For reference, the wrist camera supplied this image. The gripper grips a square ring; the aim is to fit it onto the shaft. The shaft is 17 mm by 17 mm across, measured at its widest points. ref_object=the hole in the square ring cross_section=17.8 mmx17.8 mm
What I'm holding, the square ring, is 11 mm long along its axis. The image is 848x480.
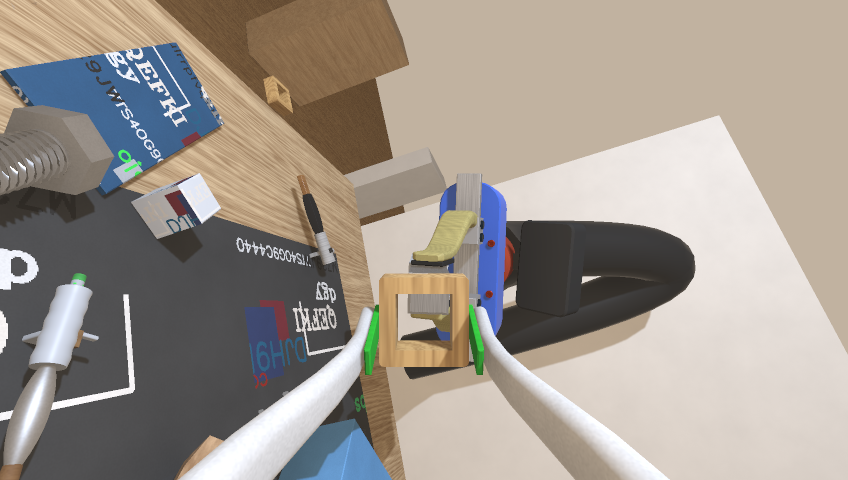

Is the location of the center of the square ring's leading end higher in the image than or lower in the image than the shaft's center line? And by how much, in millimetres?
Lower, 2.0 mm
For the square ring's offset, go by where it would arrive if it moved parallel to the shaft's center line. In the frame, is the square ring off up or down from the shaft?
down
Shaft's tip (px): (428, 294)
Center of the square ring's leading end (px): (424, 314)
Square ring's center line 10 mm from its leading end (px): (424, 321)
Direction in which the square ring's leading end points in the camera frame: [0.00, -0.04, 1.00]
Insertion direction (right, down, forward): [0.00, -0.04, 1.00]
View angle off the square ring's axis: 13 degrees
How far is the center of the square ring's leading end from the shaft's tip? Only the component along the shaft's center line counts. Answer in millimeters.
Unclear when looking along the axis: about 14 to 31 mm. A look from the side would settle it.
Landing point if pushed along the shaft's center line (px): (424, 299)
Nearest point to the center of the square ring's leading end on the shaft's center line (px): (429, 308)
